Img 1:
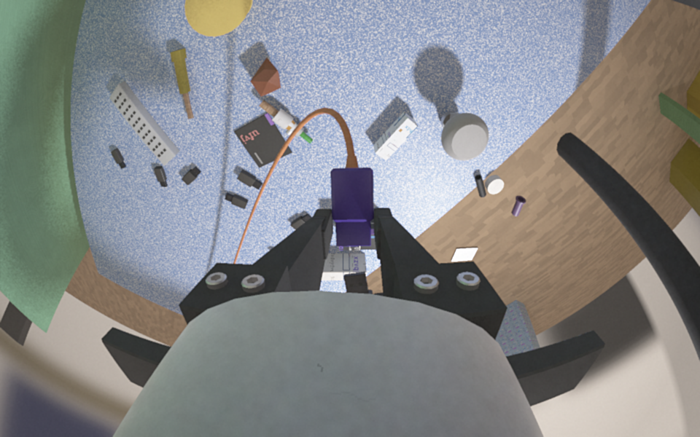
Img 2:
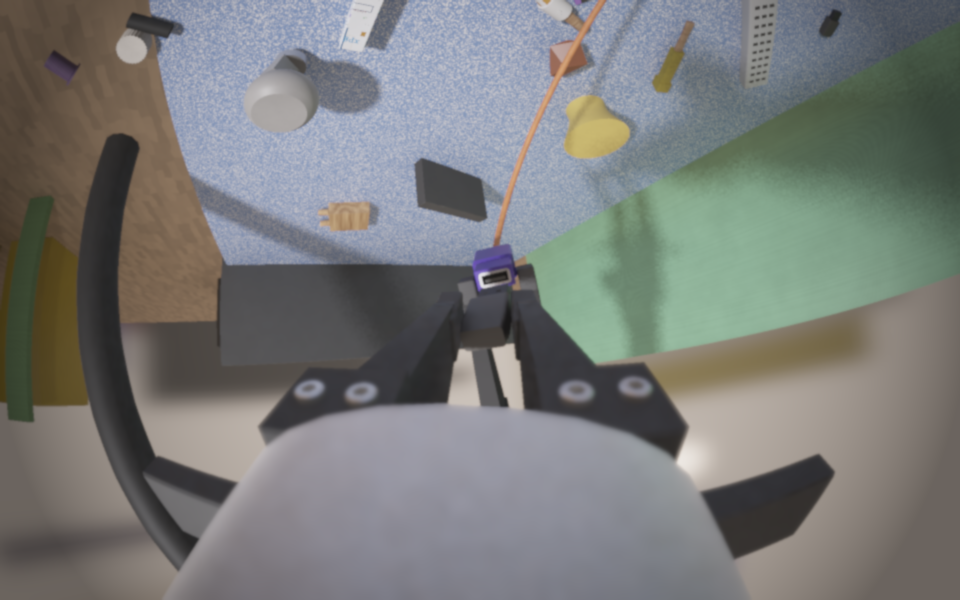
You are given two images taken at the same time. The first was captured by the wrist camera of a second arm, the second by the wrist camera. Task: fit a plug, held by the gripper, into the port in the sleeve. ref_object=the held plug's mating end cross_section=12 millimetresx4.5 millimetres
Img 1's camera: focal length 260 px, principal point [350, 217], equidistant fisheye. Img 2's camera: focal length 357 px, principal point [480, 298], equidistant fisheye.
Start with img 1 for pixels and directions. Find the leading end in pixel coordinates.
[354, 273]
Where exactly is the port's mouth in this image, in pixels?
[353, 243]
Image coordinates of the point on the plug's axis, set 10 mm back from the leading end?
[357, 290]
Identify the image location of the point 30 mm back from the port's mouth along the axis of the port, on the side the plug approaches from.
[354, 293]
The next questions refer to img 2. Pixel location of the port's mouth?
[495, 278]
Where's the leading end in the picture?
[495, 290]
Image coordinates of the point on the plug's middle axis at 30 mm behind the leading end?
[485, 329]
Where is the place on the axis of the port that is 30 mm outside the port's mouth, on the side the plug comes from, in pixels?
[495, 301]
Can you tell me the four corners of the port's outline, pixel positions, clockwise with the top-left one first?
[480, 276], [507, 270], [509, 280], [483, 285]
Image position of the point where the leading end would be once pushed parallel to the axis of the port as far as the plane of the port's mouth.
[495, 278]
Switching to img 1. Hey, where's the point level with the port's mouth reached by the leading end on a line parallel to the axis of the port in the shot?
[353, 243]
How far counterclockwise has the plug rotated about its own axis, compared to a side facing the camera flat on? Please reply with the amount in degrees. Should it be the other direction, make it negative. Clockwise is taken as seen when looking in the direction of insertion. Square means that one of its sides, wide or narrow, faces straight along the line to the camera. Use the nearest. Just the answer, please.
+7
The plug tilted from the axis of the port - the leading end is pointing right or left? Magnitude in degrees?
Left, 8°
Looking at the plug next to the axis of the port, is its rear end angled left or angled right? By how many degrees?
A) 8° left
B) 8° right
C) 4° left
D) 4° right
B
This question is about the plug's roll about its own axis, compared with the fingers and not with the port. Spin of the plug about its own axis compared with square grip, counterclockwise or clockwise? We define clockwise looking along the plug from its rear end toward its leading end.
Counterclockwise
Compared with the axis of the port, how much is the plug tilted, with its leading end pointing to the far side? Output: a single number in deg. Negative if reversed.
+6
